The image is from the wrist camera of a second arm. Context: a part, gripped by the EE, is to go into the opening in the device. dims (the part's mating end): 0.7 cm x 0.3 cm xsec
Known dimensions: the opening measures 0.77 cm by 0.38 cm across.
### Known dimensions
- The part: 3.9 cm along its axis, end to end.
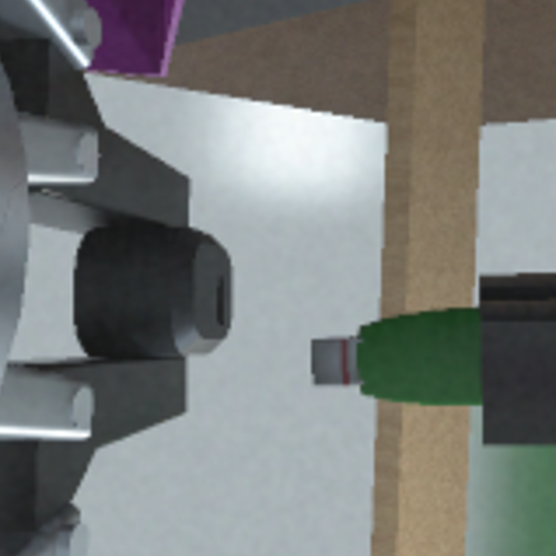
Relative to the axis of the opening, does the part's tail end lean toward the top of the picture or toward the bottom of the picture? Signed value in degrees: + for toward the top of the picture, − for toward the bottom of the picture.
2
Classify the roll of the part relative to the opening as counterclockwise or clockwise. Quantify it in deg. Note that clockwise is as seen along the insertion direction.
Unclear from this view: probably between 18 degrees clockwise and 17 degrees counterclockwise. I'd look again from closer, or from another side.
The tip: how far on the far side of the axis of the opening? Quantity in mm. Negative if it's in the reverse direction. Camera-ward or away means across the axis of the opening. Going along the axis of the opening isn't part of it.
-8
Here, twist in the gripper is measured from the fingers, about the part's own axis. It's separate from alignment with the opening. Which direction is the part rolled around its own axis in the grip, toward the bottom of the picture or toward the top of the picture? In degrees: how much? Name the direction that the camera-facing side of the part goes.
Hard to tell from this view: probably between 25 degrees up and 9 degrees down. I'd look again from closer, or from another side.
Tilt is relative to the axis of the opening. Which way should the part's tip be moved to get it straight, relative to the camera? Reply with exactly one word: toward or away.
toward
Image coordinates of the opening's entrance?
(220, 299)
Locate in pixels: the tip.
(315, 362)
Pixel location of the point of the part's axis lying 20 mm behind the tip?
(448, 357)
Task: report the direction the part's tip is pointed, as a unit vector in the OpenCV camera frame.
[-0.98, 0.06, 0.20]
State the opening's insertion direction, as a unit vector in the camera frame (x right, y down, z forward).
[-1.00, 0.02, 0.01]
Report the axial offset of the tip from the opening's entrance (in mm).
16 mm
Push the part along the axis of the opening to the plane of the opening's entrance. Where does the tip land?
(205, 364)
